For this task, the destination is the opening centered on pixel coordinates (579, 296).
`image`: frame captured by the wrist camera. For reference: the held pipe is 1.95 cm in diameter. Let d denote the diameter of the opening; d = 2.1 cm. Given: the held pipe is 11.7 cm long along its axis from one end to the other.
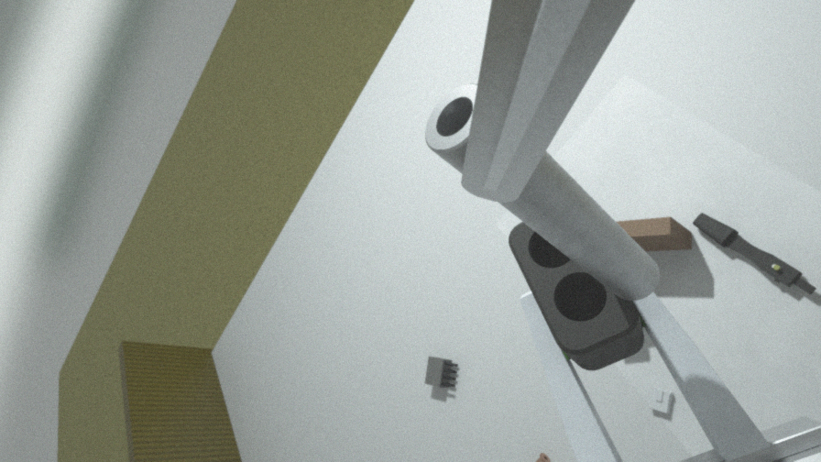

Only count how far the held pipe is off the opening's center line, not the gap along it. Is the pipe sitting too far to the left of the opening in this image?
No
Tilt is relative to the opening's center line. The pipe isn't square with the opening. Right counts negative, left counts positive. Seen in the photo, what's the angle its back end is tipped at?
14°
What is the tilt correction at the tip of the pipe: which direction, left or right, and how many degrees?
Left, 14°
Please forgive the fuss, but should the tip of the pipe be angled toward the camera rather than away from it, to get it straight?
No
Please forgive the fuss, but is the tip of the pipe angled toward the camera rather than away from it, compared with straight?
Yes
